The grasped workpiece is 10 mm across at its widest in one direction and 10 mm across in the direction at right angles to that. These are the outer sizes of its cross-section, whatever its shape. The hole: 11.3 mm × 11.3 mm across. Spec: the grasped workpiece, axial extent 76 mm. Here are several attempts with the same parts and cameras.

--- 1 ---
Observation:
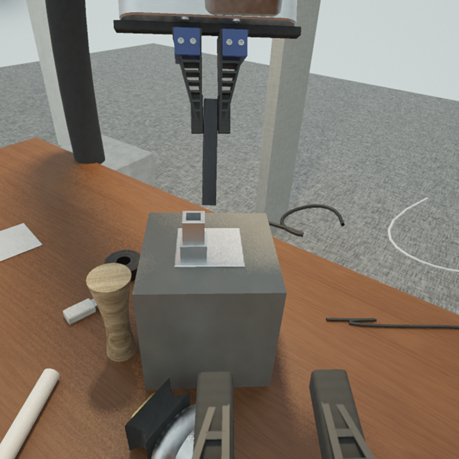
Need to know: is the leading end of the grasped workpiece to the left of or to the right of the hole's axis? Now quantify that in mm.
Right, 11.5 mm
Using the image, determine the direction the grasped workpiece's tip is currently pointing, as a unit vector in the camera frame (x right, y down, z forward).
[-0.02, 1.00, 0.08]
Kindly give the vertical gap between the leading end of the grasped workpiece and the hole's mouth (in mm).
10.1 mm

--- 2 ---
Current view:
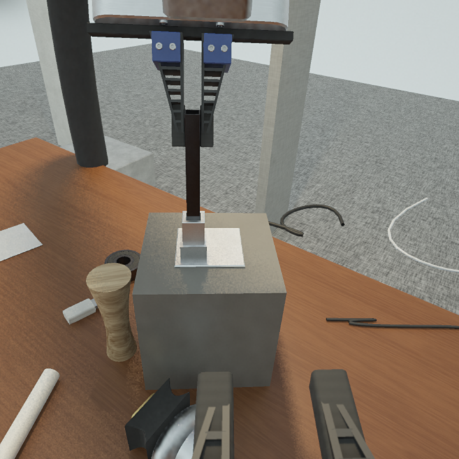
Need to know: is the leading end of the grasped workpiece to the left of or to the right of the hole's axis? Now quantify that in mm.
0.0 mm
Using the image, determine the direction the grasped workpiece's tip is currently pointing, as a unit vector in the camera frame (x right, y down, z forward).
[-0.05, 0.82, 0.57]
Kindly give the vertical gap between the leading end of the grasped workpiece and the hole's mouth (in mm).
3.3 mm
